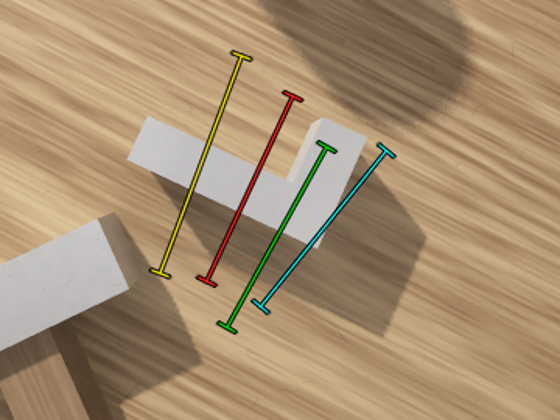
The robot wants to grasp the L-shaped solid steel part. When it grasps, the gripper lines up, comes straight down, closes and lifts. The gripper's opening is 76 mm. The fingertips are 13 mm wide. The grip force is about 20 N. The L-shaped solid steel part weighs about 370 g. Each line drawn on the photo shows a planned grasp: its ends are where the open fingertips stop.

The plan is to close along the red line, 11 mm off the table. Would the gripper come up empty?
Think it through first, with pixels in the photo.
Open fingertips: (206, 281) and (292, 96)
Way in: clear.
The fingers overlap it by 19 mm from their tips.
Width at the pads: 16 mm
Once gripped, the pads press on it head-on.
Weight: about 370 g
Center of mass: (256, 175), 5 mm horizontally from the middle of where it's gripped
The pads can hold that.
Answer: No.
